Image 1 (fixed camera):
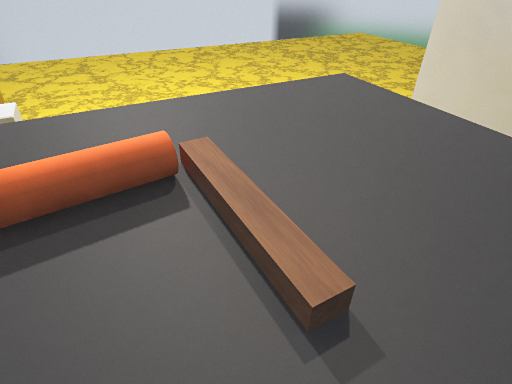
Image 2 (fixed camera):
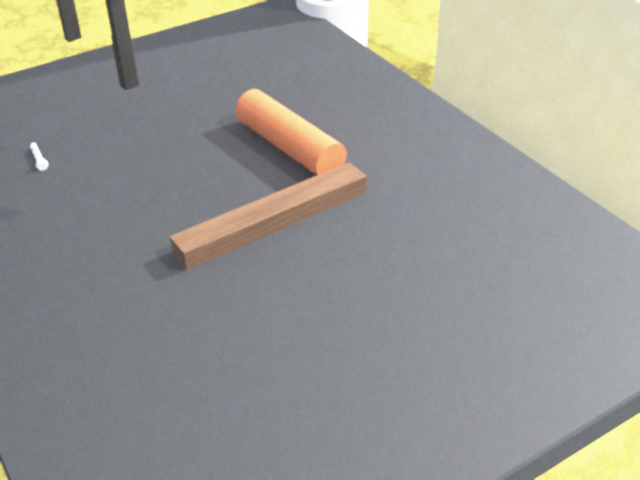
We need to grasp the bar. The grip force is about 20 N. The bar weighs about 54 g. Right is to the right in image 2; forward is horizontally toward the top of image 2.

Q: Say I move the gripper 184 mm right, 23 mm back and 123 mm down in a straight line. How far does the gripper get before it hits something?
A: All the way
